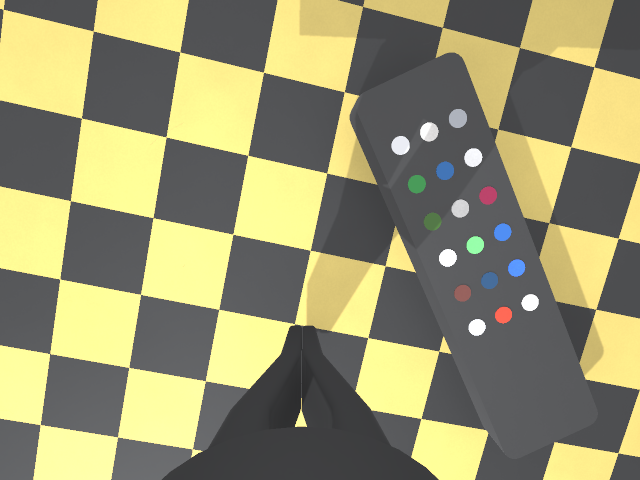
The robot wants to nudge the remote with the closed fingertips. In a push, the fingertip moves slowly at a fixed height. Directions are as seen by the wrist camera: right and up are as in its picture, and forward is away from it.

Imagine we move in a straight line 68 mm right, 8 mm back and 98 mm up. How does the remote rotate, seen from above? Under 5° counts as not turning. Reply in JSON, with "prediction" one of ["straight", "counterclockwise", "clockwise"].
{"prediction": "clockwise"}

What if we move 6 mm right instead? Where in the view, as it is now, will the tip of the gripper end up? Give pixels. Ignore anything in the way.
(315, 352)

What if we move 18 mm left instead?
(259, 352)

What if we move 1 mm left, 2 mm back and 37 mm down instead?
(298, 443)

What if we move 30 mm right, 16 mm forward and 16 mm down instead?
(368, 374)

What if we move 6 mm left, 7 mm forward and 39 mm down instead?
(288, 433)

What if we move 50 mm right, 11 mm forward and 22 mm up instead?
(412, 294)

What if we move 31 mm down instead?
(301, 426)
